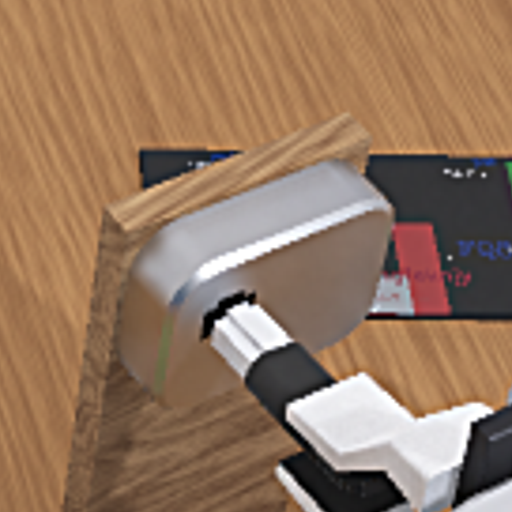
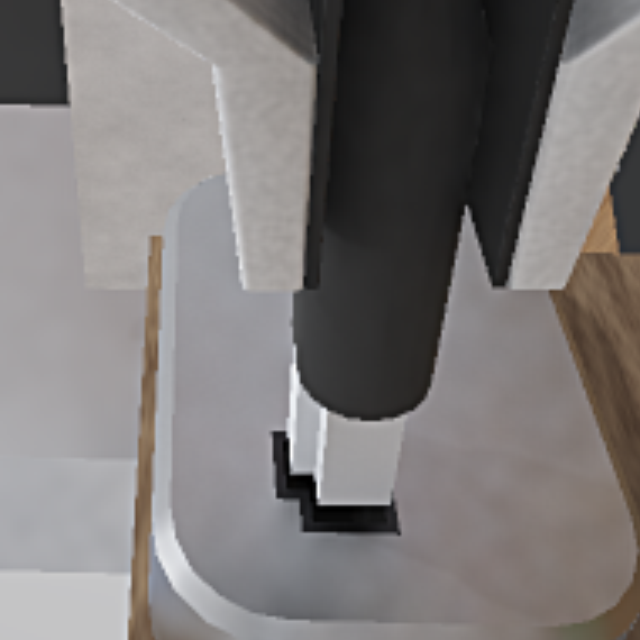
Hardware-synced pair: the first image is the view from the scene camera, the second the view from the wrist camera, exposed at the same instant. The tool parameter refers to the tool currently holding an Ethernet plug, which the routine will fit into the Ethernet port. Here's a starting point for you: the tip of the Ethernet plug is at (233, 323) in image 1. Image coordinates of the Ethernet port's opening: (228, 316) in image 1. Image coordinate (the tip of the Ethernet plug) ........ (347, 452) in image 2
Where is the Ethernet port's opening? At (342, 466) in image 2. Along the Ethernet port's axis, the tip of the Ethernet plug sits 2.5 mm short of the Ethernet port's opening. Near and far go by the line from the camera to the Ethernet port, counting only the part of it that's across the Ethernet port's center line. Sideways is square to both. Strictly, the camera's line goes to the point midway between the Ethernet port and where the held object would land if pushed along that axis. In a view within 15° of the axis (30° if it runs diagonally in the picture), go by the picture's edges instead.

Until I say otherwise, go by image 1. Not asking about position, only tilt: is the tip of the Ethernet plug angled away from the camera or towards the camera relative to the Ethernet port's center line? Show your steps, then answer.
Tip at (233, 323)
50 mm back along its center line: (367, 466)
If it were straight, that would be at (367, 474)
The difference has a component of 6.1 px towards the camera
At about 2.12 px/mm, that's 6.1 / 2.12 = 2.9 mm
Its rear end leans asin(2.9 / 50) = 3° that way, so its tip points away from the camera
Answer: Away
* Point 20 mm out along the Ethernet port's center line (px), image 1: (280, 374)
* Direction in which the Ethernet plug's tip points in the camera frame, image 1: [-0.55, -0.64, 0.54]
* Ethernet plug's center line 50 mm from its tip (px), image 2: (401, 6)
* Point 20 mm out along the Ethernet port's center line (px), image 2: (373, 326)
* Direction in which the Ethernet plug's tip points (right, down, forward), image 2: [0.01, 0.80, 0.60]
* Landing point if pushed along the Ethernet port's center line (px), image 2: (343, 468)
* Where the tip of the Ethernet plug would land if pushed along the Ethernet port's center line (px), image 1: (227, 316)
